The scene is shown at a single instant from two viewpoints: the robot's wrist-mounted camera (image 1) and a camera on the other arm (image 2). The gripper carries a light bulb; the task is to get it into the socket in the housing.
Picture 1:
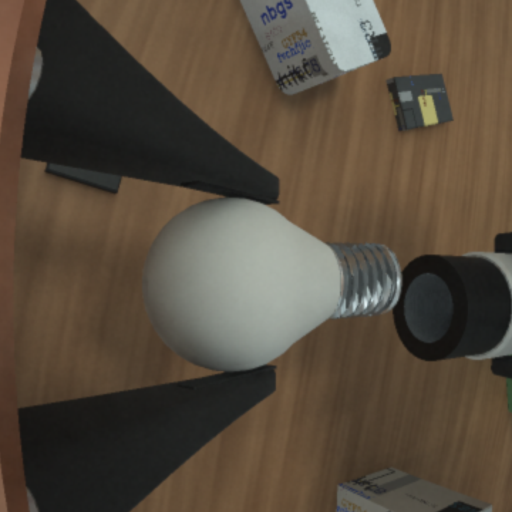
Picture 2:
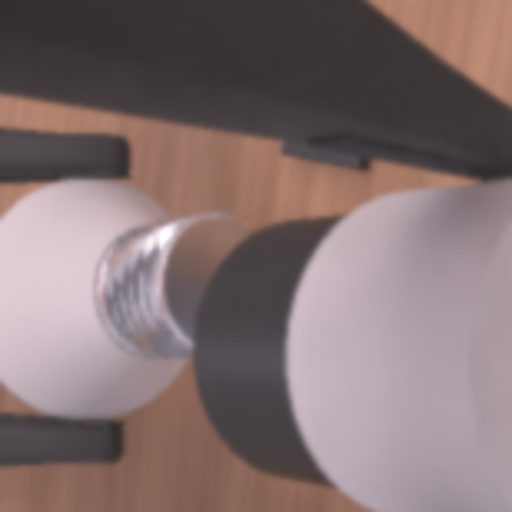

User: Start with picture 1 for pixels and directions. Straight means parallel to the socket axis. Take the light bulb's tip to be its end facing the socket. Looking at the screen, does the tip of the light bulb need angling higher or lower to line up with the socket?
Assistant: Lower
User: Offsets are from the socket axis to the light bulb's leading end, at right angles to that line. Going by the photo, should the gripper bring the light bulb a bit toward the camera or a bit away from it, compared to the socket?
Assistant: A bit away from the camera, 1 mm.
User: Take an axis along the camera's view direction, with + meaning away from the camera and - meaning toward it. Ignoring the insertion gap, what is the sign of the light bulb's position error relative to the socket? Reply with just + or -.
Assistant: -
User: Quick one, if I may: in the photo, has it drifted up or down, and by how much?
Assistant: Up, 7 mm
